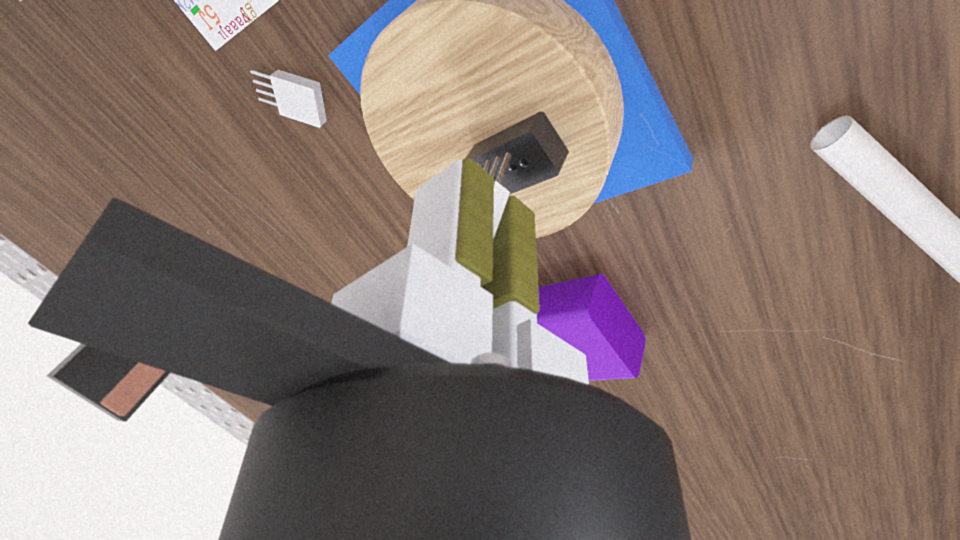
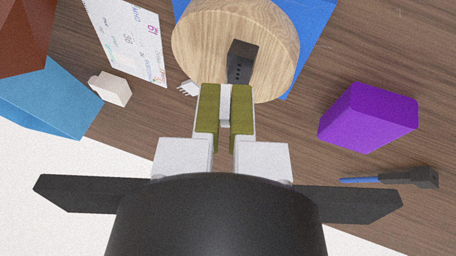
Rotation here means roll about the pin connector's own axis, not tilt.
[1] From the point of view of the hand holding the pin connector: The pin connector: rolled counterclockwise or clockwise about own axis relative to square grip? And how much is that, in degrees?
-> counterclockwise, 3°

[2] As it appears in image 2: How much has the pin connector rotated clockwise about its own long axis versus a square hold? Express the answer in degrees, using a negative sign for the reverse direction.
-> -3

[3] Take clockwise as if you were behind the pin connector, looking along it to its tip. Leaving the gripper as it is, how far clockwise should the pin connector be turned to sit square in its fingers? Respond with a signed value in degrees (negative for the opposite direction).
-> 3
